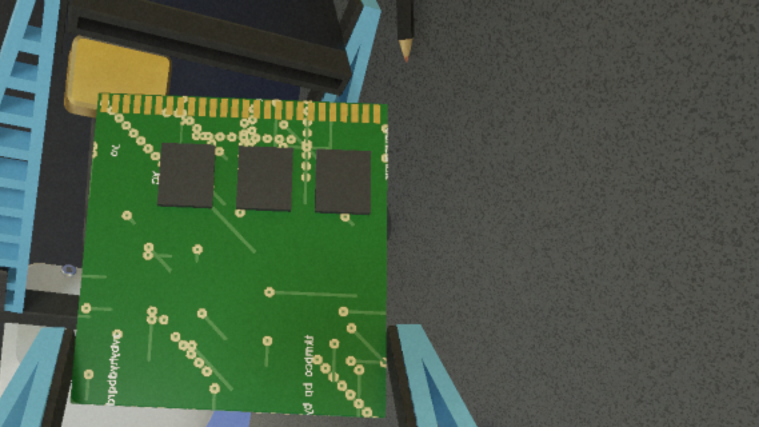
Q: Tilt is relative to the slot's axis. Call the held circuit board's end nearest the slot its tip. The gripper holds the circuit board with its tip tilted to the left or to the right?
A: The tip is tilted to the right.

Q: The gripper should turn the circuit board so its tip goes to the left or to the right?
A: So the tip goes to the left.

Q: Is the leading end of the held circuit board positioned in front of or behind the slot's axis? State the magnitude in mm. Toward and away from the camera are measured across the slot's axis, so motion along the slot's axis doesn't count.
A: in front, 0.9 mm

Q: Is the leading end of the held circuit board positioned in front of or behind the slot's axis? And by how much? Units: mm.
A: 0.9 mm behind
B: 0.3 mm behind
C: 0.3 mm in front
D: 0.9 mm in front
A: D

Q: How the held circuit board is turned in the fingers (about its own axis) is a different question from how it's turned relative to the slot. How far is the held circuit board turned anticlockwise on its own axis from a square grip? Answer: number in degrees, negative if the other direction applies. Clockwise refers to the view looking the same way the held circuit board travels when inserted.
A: -1

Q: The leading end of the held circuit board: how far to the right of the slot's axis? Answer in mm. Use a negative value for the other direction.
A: +3.8

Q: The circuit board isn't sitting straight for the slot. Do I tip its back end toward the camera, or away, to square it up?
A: Toward

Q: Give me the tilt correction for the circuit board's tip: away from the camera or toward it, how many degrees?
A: Away from the camera, 20°

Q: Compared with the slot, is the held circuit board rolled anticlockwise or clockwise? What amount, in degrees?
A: anticlockwise, 20 deg

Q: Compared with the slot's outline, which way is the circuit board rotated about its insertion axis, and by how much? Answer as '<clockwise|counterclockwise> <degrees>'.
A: counterclockwise 20
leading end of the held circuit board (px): (242, 100)
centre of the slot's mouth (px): (217, 55)
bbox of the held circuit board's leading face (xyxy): [102, 92, 383, 107]
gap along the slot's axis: 14.8 mm
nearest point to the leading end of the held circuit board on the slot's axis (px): (222, 106)
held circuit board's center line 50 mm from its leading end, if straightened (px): (272, 328)
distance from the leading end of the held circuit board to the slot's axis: 4.0 mm
